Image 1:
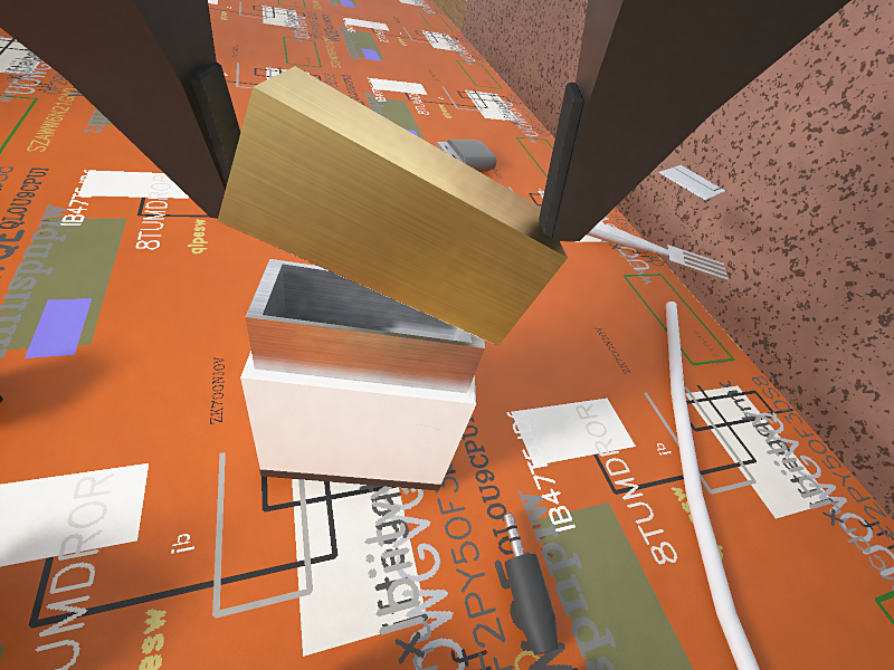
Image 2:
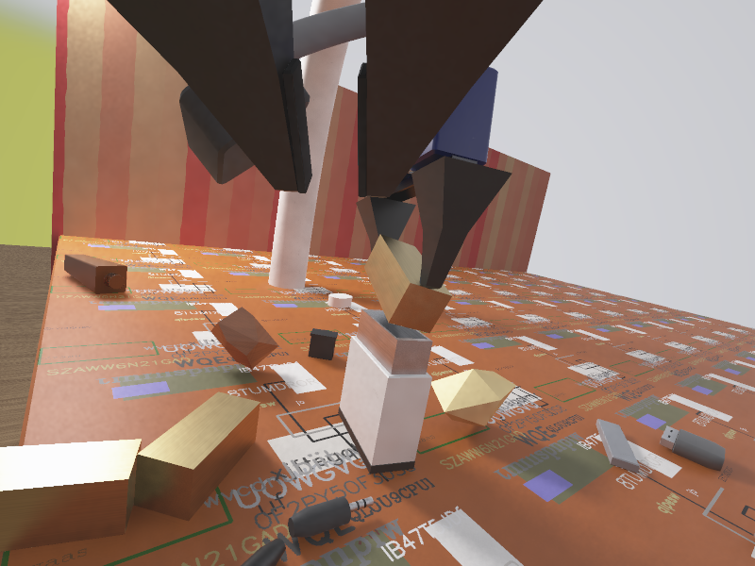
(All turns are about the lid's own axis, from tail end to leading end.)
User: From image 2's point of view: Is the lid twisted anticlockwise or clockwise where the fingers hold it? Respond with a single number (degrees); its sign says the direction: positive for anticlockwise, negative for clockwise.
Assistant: 5

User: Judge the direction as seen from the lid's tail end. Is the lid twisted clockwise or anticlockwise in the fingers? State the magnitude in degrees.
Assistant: 5 degrees anticlockwise
